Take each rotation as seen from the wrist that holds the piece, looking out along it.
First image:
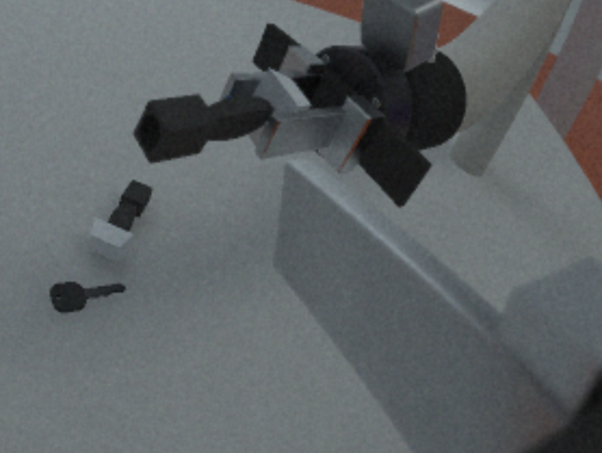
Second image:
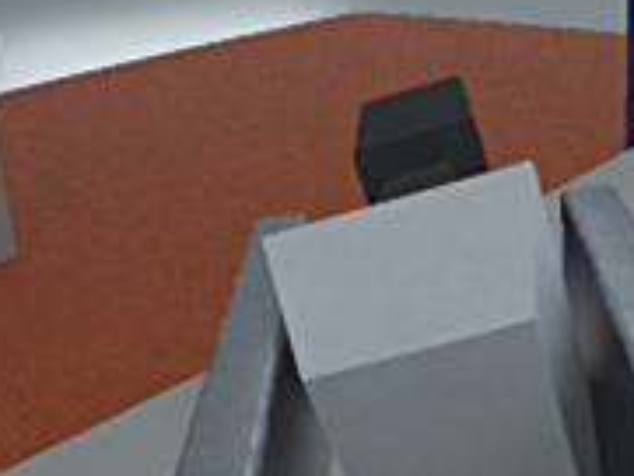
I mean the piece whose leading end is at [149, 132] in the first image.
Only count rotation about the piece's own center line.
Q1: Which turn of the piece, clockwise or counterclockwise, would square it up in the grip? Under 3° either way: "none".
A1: Clockwise
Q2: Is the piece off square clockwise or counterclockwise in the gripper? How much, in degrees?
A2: 10.9° counterclockwise
